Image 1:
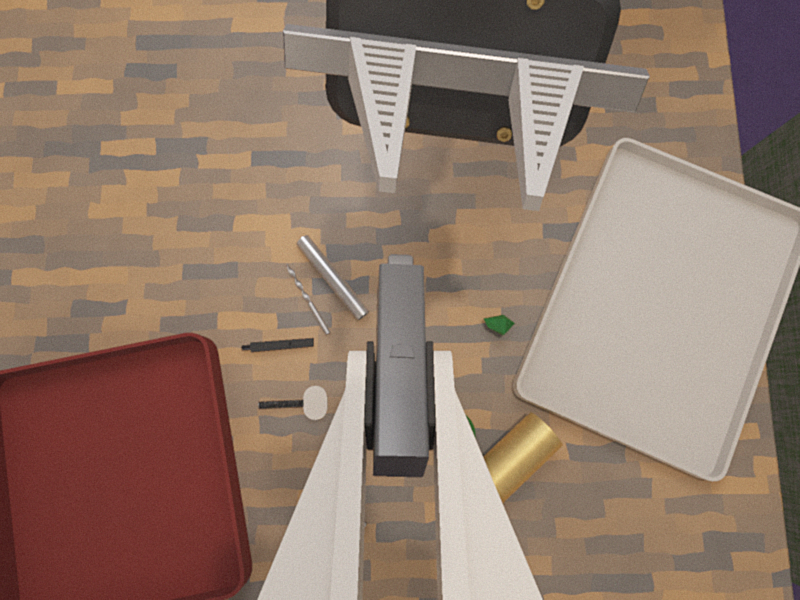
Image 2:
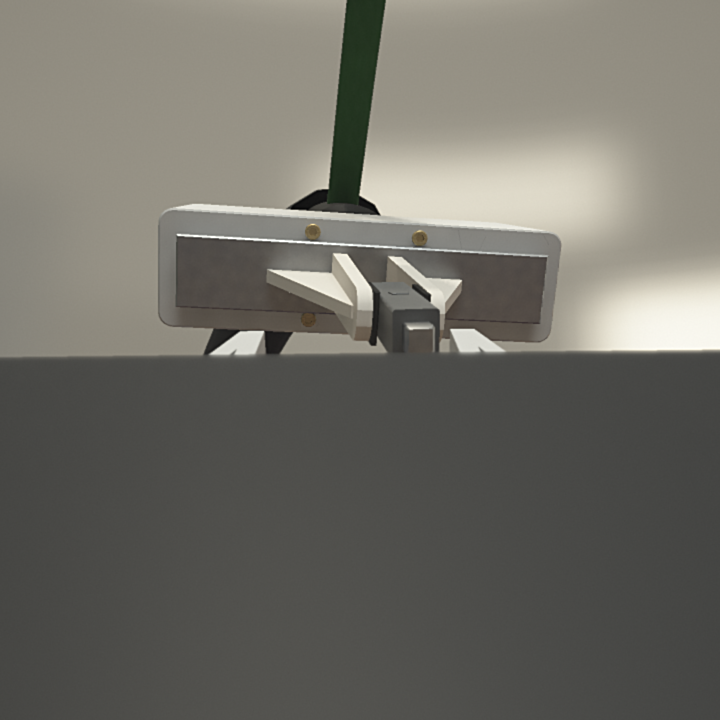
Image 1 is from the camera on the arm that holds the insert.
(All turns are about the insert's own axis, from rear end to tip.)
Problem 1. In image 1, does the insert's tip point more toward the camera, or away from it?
away
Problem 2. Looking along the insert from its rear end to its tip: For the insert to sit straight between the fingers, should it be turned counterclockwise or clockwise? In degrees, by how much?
4° counterclockwise
